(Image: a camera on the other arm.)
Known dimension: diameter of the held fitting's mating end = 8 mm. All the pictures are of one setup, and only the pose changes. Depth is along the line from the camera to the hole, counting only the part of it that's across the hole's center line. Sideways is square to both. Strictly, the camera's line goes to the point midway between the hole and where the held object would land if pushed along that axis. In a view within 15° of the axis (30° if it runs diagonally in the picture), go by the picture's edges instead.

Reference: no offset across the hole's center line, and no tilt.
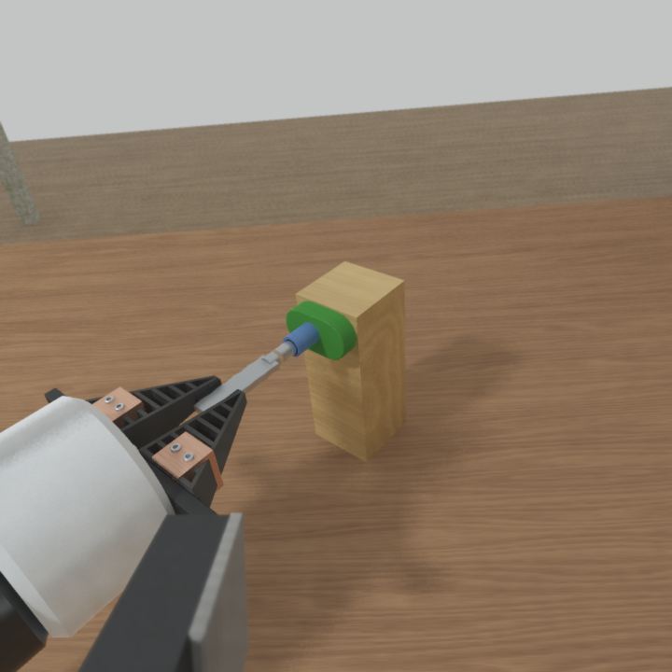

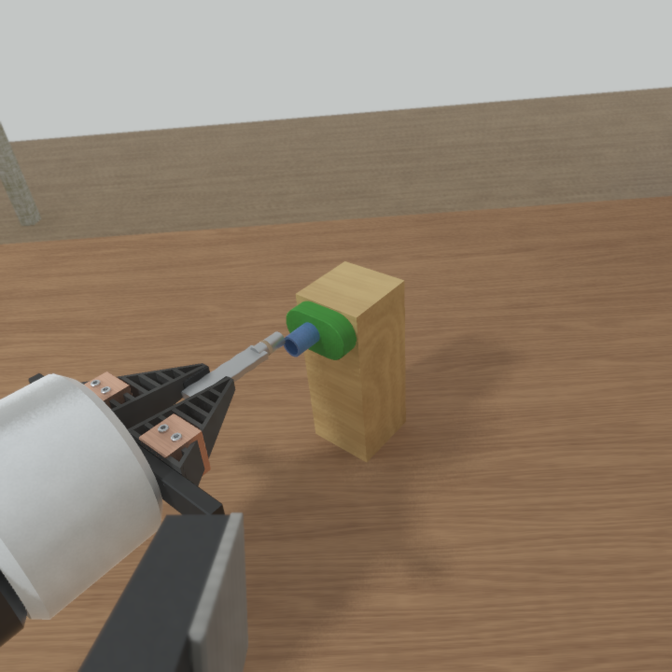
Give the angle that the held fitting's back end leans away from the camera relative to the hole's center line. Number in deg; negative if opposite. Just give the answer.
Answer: -3
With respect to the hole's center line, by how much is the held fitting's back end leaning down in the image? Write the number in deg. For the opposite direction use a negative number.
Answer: -1
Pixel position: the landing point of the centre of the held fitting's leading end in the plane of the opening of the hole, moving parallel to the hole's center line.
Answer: [281, 337]

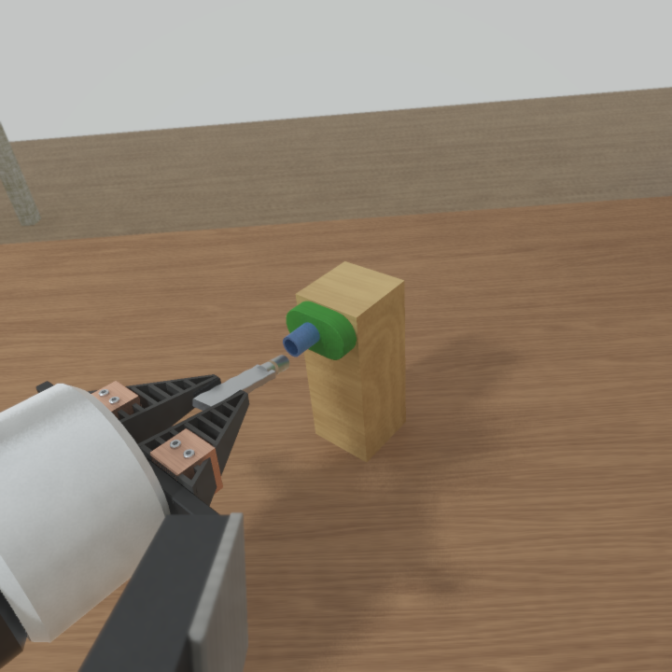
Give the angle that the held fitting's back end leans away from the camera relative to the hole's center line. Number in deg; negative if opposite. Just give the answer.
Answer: -18
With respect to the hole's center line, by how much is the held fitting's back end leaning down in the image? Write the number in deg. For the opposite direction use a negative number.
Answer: -6
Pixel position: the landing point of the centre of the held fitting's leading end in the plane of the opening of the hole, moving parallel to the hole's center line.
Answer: [292, 355]

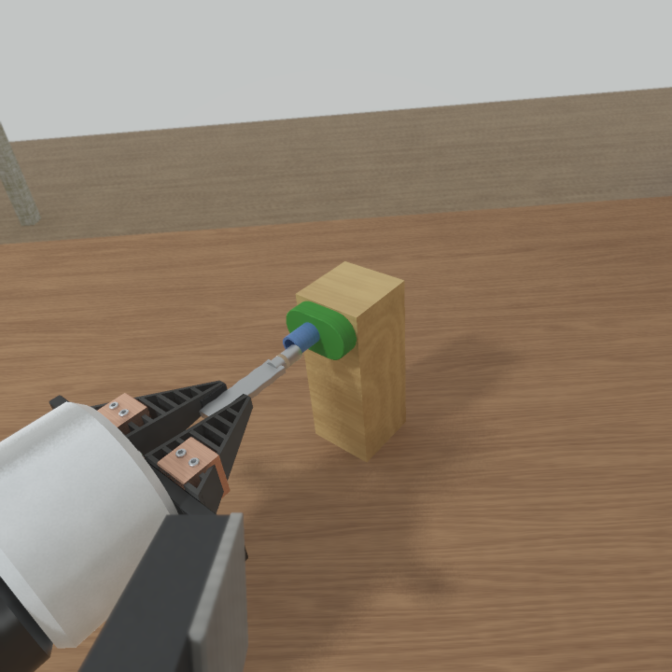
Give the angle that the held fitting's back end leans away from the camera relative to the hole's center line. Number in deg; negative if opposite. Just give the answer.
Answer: 0
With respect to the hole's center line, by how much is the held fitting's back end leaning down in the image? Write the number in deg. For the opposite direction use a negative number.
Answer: 0
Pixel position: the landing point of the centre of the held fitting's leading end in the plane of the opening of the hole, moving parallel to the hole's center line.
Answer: [298, 350]

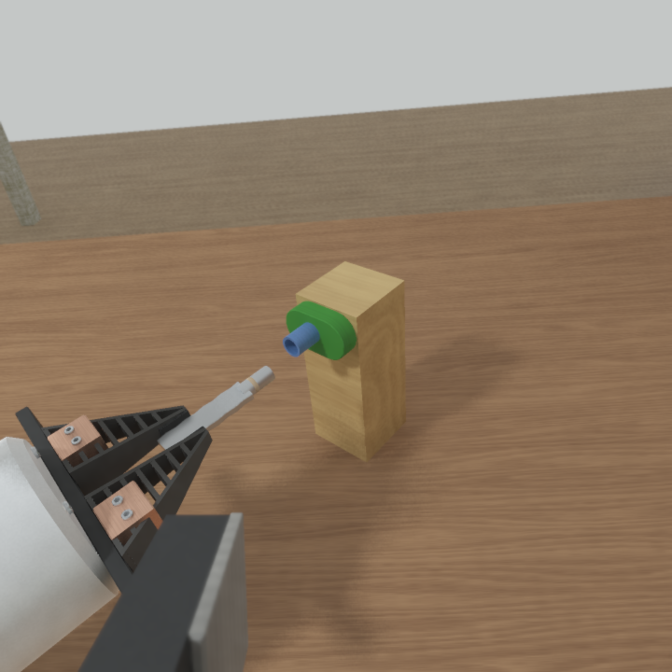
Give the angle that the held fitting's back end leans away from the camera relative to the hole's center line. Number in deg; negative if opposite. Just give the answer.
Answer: +9
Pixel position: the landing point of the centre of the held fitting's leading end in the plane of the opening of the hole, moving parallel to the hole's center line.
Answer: [303, 347]

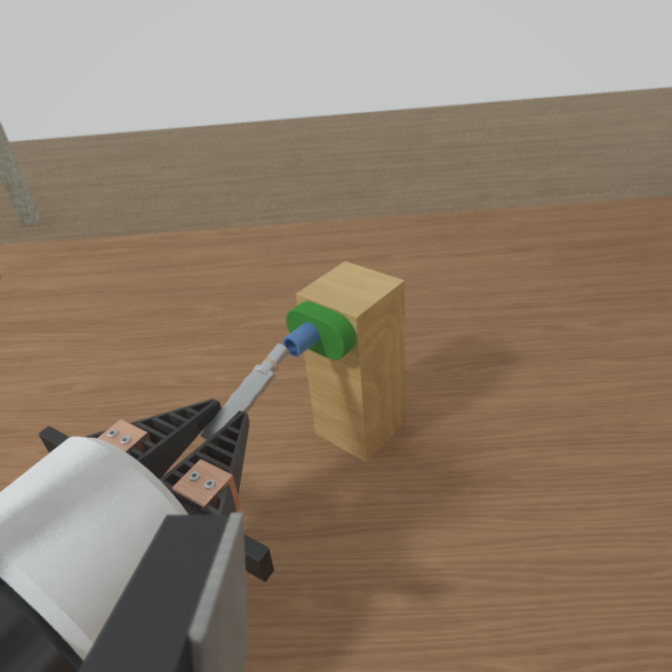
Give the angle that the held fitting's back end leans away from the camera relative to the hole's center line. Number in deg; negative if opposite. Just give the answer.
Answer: +12
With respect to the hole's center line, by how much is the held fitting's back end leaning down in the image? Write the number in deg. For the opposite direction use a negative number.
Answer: +14
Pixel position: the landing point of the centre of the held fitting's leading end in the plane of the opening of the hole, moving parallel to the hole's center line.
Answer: [290, 343]

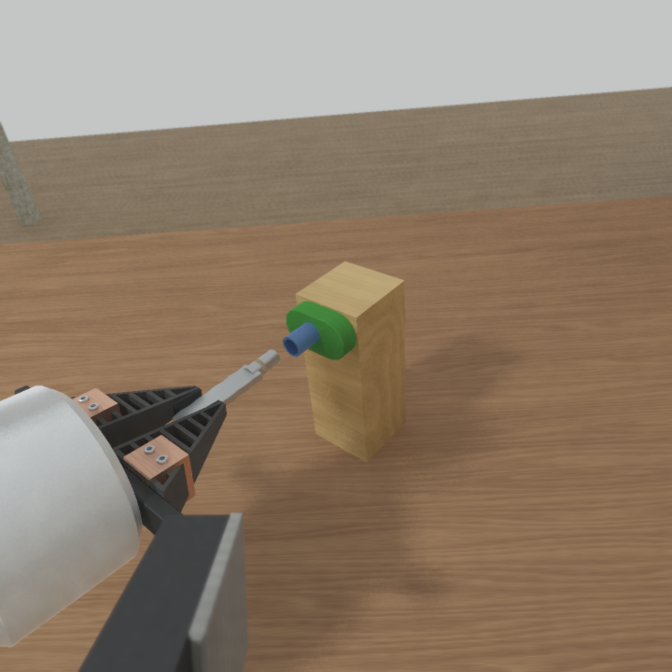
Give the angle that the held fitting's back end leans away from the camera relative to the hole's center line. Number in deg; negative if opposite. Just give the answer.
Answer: 0
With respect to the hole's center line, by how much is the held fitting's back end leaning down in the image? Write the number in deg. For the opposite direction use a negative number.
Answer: 0
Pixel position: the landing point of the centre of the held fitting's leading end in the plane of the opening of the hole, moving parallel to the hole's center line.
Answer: [290, 344]

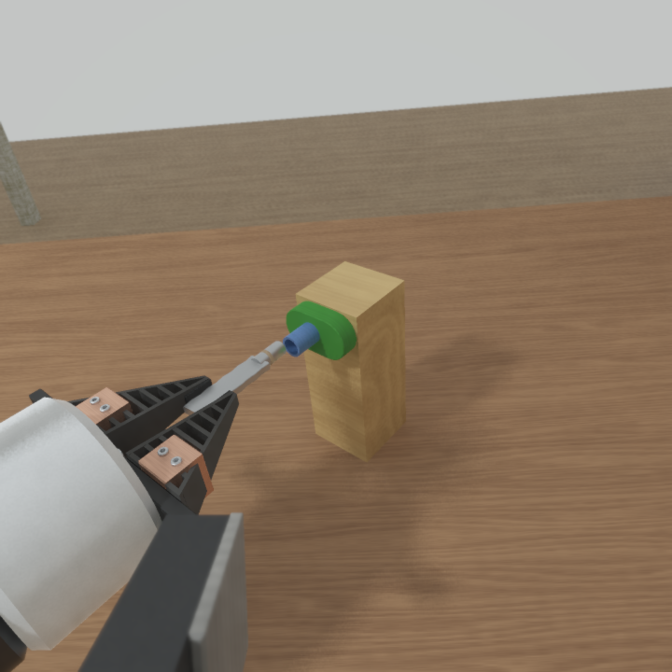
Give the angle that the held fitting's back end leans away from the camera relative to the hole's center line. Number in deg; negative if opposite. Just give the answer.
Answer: -5
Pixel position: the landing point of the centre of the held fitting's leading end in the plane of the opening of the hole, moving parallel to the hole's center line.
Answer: [289, 340]
